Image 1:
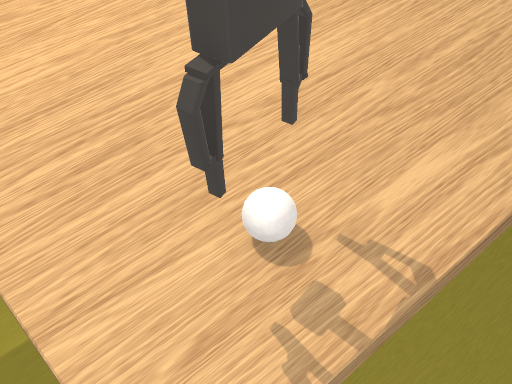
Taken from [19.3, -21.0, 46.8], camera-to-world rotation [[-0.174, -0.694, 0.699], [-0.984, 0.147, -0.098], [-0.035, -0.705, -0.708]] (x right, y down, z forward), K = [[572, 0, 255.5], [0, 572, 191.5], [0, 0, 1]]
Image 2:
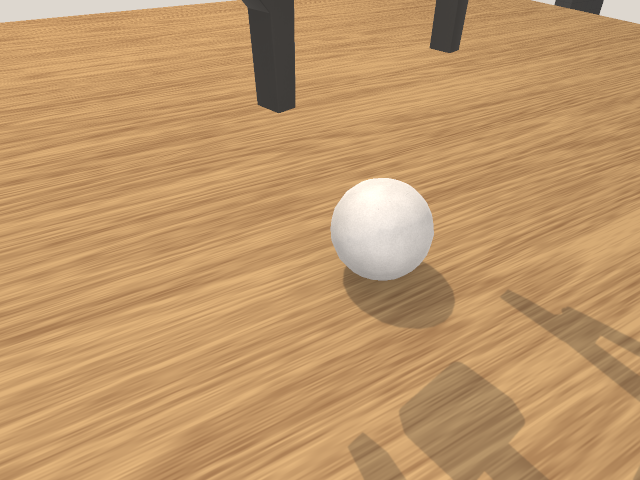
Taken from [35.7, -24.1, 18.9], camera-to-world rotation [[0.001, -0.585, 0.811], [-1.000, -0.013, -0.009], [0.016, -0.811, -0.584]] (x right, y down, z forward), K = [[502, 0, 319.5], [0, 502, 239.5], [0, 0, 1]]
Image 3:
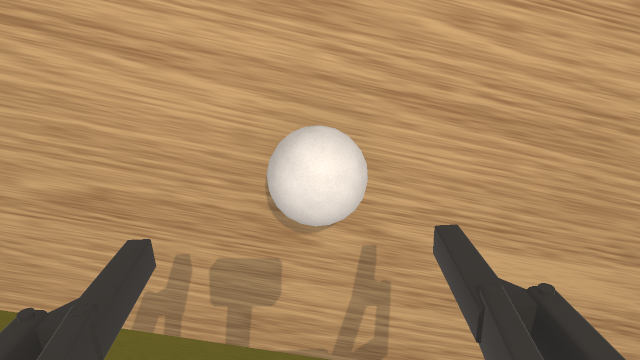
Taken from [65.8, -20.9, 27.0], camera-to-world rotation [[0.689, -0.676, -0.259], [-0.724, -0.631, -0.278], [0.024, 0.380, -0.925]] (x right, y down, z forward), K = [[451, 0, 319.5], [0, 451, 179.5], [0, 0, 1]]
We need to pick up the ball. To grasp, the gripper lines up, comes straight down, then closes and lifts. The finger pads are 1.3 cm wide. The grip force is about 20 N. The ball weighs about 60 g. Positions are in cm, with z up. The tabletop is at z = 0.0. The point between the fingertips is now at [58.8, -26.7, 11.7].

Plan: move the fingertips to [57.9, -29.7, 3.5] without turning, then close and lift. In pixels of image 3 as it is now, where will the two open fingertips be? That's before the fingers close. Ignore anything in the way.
[231, 218] and [418, 210]

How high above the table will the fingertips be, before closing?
3.5 cm

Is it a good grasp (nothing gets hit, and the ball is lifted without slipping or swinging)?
No.

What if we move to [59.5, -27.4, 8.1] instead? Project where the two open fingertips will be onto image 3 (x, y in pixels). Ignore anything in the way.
[200, 211] and [435, 200]

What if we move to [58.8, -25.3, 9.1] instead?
[148, 203] and [398, 191]
